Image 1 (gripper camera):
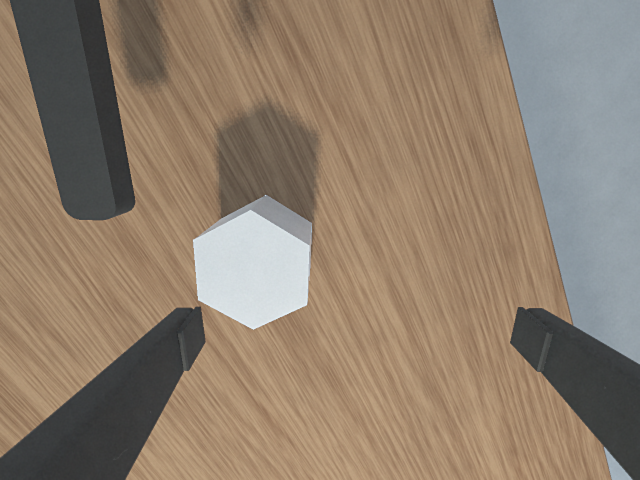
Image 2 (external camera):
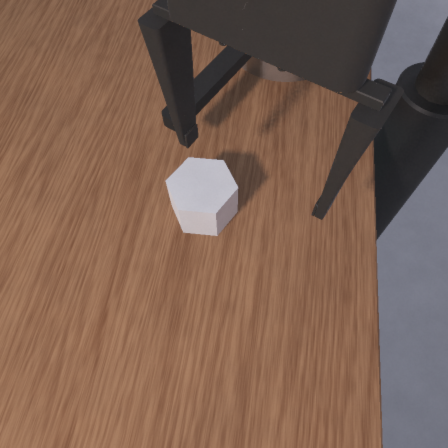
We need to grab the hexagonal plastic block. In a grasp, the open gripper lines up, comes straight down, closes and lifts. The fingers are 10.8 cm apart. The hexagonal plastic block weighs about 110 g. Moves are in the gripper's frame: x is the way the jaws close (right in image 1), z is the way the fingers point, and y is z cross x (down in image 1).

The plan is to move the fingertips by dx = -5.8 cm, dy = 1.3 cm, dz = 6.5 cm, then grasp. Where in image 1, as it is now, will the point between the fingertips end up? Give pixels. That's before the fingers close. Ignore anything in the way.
(242, 279)

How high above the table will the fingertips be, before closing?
2.7 cm

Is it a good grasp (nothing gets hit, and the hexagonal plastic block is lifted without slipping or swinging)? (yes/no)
yes

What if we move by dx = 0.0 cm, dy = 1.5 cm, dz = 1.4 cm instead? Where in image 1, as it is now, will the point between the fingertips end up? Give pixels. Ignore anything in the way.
(352, 336)

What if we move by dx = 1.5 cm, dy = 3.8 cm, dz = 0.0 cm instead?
(391, 409)

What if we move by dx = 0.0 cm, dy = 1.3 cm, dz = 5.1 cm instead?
(346, 289)

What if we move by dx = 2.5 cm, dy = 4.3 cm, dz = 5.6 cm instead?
(388, 334)
